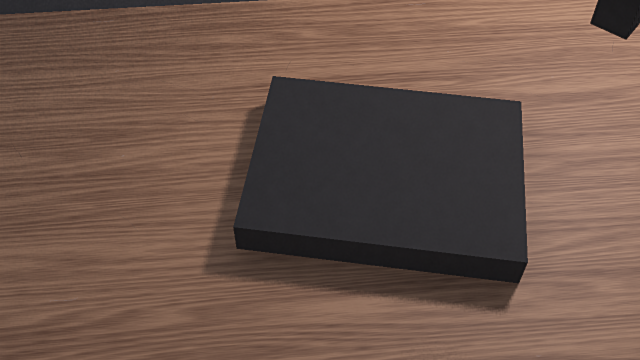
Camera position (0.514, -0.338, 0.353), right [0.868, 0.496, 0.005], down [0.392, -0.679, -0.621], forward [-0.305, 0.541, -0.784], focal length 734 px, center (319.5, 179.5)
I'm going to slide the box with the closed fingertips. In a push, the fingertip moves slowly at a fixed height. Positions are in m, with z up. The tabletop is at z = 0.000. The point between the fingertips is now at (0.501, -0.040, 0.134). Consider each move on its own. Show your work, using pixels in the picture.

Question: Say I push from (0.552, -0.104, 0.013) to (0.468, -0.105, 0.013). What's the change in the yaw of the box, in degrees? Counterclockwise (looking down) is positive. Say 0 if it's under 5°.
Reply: Center of mass: (386, 171)
Path: (602, 309) to (454, 242)
Looking along the push, its line passes 0.028 m left of the center of mass.
Pushing on the left turns it clockwise.
Answer: -9

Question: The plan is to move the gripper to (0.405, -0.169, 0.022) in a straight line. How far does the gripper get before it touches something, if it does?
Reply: Path of the gripper's tip: (614, 23) to (297, 271)
Height above the table: 0.134 m to 0.022 m
Nothing is in the way.
Answer: All the way

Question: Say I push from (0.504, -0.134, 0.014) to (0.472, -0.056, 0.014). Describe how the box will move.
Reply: Center of mass: (386, 171)
Path: (495, 311) to (494, 183)
Looking along the push, its line passes 0.064 m right of the center of mass.
Pushing on the right turns it counterclockwise.
Answer: It slides, and turns counterclockwise by about 30° (seen from above).
